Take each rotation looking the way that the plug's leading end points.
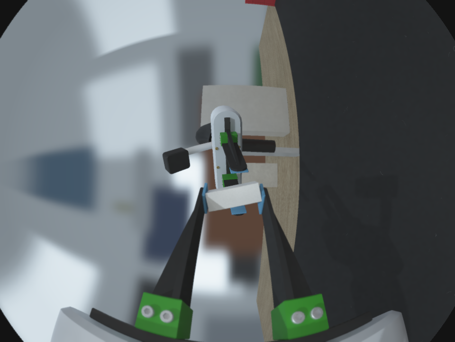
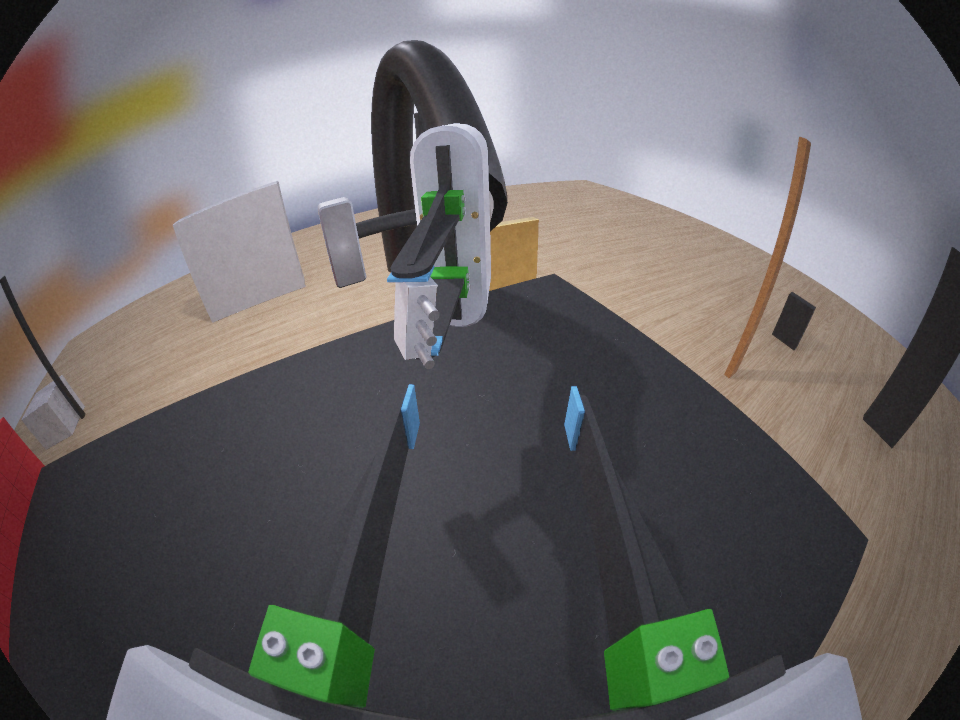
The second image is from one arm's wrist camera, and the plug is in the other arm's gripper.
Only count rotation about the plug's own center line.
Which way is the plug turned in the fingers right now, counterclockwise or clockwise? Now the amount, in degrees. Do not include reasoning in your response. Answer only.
counterclockwise, 12°
